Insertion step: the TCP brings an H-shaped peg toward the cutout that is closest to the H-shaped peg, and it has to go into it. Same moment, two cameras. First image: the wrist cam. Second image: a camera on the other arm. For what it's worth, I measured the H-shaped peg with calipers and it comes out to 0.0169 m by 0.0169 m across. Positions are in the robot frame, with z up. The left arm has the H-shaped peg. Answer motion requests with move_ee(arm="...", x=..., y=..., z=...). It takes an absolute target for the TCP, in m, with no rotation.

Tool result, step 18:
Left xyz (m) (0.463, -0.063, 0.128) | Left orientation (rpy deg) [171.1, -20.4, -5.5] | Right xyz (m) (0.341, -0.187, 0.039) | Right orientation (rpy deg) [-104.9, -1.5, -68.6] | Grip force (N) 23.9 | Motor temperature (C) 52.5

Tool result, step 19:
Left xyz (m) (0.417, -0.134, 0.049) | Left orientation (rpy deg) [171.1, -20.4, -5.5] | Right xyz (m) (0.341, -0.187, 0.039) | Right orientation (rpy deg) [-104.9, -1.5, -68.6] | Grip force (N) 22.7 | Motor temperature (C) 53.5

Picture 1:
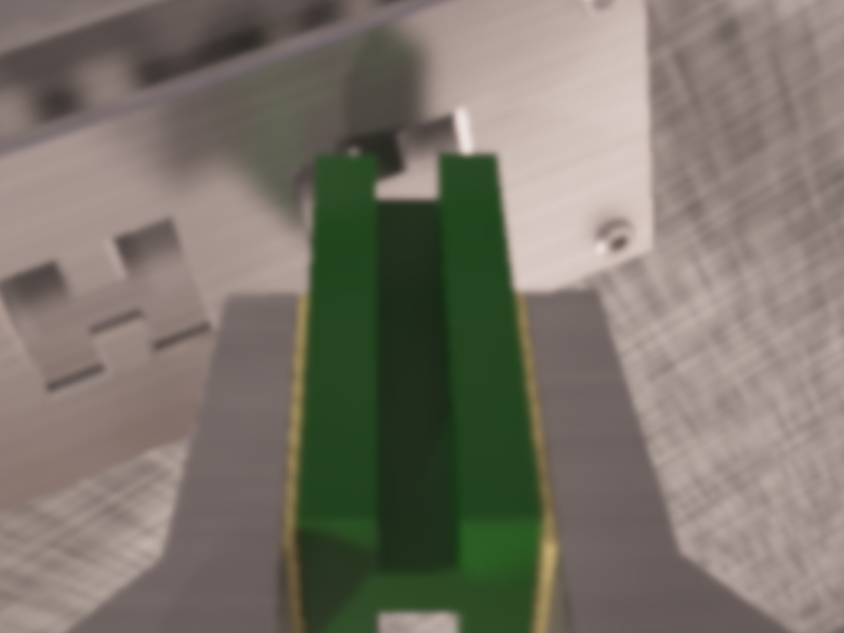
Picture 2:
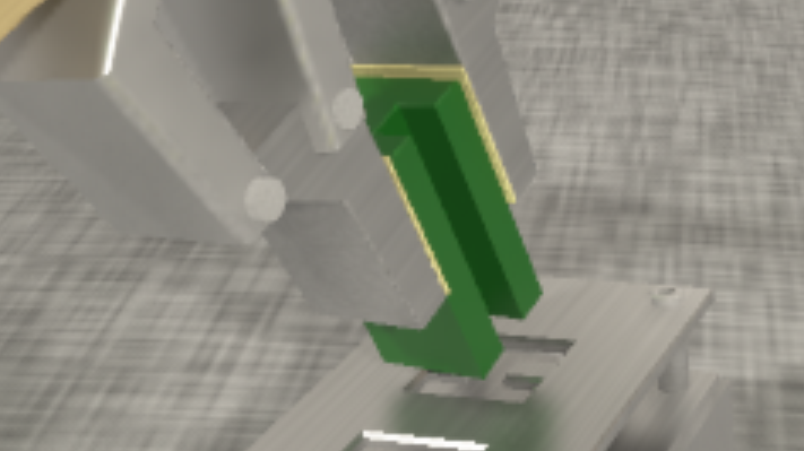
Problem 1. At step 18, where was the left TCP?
(0.463, -0.063, 0.128)

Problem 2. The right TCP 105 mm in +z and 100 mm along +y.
move_ee(arm="right", x=0.341, y=-0.087, z=0.144)
